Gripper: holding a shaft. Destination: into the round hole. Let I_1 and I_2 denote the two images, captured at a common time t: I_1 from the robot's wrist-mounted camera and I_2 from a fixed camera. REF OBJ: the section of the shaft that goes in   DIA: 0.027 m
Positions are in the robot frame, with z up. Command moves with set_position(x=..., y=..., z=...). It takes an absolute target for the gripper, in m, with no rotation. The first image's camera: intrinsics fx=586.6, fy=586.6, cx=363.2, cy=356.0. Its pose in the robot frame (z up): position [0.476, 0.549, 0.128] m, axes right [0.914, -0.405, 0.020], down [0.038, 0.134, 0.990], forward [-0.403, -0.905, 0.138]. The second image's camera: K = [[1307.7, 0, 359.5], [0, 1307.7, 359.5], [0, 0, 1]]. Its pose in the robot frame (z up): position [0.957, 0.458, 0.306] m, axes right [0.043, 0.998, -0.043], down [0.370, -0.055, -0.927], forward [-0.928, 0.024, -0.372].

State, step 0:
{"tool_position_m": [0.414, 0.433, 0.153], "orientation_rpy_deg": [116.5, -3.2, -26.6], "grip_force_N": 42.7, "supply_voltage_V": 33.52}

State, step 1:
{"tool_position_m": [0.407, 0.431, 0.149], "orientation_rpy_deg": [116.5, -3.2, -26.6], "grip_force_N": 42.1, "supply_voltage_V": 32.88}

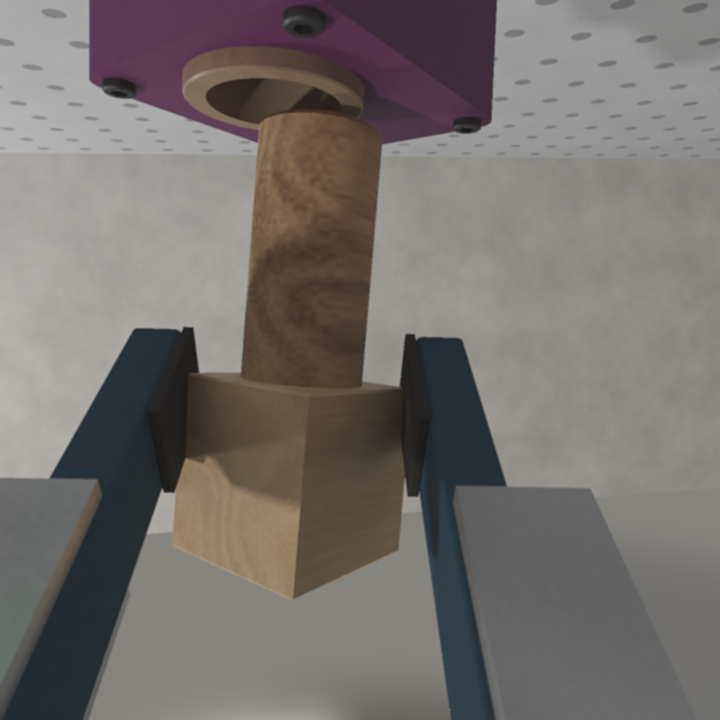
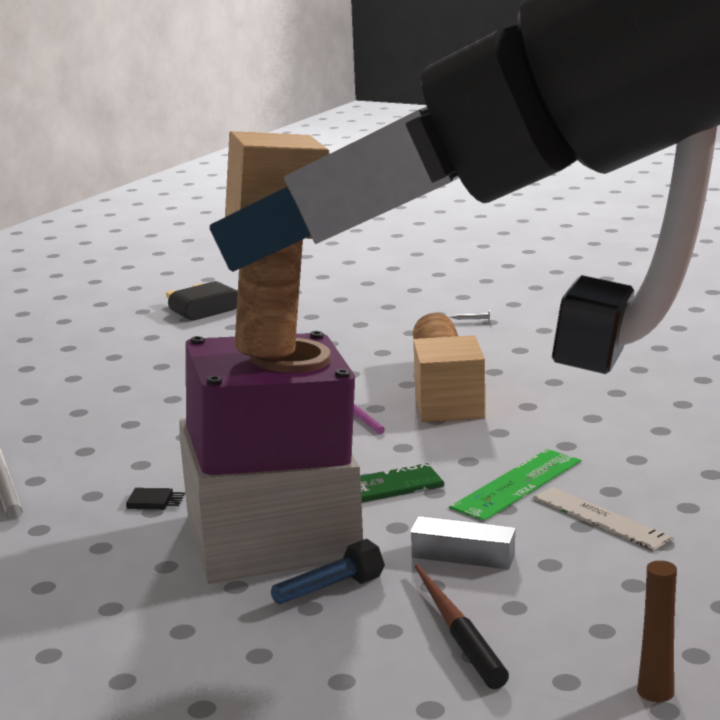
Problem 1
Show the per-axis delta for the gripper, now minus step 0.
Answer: [-0.007, -0.002, -0.004]
